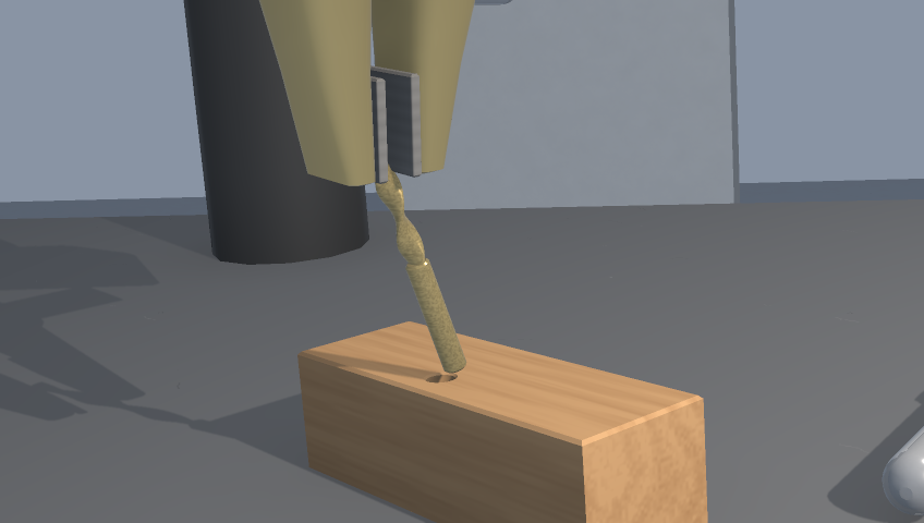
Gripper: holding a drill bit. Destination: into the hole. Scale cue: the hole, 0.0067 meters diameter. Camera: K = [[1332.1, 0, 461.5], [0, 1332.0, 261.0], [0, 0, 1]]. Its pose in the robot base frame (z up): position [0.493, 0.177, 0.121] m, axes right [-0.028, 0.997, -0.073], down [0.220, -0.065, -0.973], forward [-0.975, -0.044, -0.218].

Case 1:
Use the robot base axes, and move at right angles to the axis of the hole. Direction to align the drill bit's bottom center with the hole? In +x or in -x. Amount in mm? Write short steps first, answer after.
Move right ≈ -3.5 mm, along [-0.06, 1.00, 0.00]
Move away from the camera ≈ 4.5 mm, along [-1.00, -0.06, 0.00]
x: -3.5 × -0.06 + 4.5 × -1.0 = -4.3 mm
Answer: 4.3 mm -x
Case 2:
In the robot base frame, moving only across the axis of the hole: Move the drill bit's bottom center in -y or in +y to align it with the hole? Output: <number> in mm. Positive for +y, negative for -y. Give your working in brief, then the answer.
Move right ≈ -3.5 mm, along [-0.06, 1.00, 0.00]
Move away from the camera ≈ 4.5 mm, along [-1.00, -0.06, 0.00]
y: -3.5 × 1.0 + 4.5 × -0.06 = -3.8 mm
Answer: -3.8
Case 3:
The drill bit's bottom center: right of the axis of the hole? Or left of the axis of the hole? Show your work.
Bottom at (455, 367), hole at (440, 377)
Gap along the axis ≈ 3.3 mm
Pushed straight in, it lands at (456, 382)
Its miss has a component of 15.8 px right
Scale that way ≈ 4.48 px/mm
Offset = 15.8 / 4.48 = 3.5 mm
Answer: Right
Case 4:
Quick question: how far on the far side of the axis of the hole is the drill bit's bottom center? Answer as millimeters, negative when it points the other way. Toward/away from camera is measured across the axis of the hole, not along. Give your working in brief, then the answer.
Bottom at (455, 367), hole at (440, 377)
Gap along the axis ≈ 3.3 mm
Pushed straight in, it lands at (456, 382)
Its miss has a component of 6.1 px towards the camera
Scale that way ≈ 1.36 px/mm
Offset = 6.1 / 1.36 = 4.5 mm
Answer: -4.5
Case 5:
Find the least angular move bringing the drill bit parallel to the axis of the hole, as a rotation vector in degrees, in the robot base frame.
[-14, -11, 0]
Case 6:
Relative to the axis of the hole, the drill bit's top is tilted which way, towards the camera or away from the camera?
Towards
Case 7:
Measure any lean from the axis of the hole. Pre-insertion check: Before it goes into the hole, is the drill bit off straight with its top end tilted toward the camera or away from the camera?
Its top end is tilted 10° toward the camera.
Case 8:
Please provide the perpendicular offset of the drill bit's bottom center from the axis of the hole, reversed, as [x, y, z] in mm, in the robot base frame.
[-4.2, -3.8, 0.0]
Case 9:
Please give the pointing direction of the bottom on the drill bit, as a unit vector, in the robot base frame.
[-0.19, 0.24, -0.95]
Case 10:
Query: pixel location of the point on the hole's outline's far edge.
(440, 372)
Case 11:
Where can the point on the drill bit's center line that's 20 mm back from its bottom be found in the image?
(426, 289)
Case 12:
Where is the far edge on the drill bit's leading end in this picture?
(455, 363)
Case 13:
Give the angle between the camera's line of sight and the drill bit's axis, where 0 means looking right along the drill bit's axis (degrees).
63
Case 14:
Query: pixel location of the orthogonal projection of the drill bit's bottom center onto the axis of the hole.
(439, 363)
